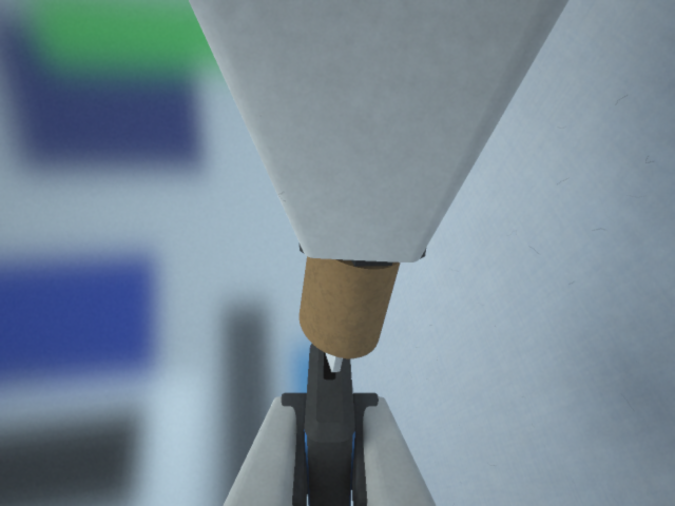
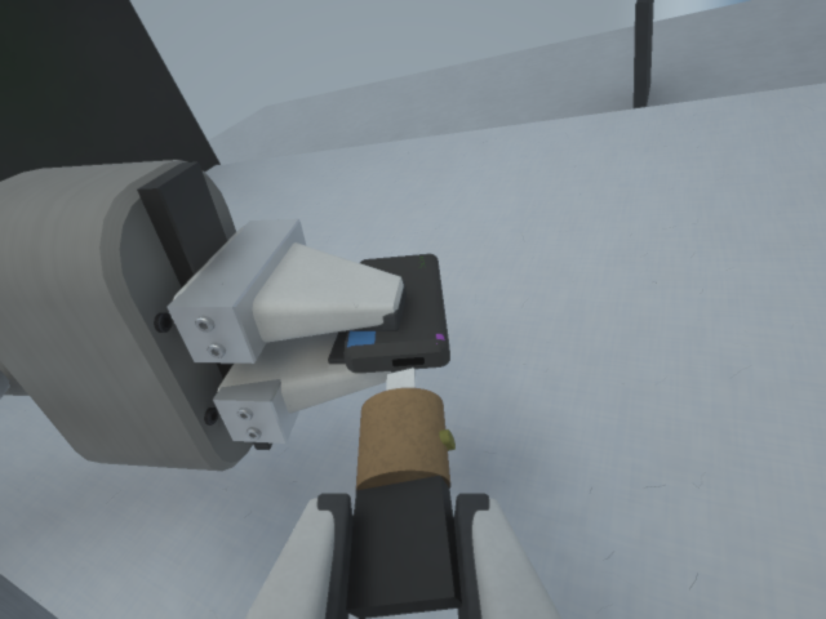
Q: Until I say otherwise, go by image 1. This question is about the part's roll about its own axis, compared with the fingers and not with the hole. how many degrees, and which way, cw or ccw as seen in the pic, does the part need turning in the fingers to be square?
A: 21° cw
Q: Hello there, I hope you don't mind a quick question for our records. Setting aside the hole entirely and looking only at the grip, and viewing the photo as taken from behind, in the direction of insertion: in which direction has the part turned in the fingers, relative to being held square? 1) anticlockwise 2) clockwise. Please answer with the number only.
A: 1
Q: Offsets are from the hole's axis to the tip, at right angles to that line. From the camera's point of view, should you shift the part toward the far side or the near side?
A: The far side
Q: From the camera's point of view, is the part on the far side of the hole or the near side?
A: The near side
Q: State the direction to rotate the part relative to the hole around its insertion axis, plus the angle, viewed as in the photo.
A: clockwise, 15°
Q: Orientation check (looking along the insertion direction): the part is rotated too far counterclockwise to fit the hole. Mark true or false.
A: True
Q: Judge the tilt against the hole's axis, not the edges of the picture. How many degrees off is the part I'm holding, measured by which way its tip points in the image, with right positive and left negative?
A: -8°
